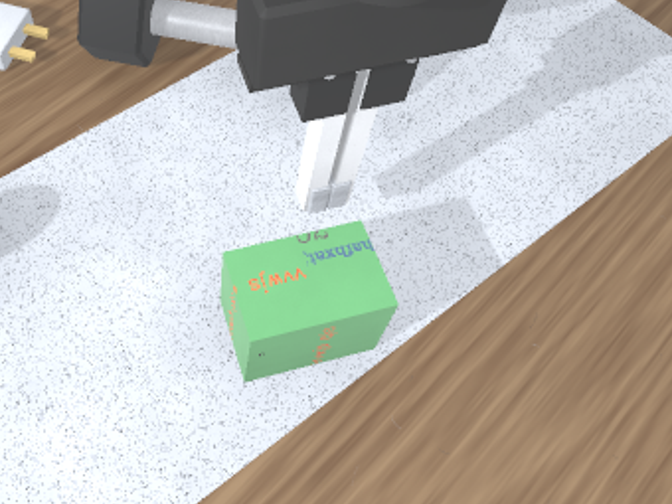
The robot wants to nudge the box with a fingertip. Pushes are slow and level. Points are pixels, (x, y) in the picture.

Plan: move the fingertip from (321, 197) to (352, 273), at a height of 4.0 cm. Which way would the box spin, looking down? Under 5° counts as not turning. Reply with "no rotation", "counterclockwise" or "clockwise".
clockwise
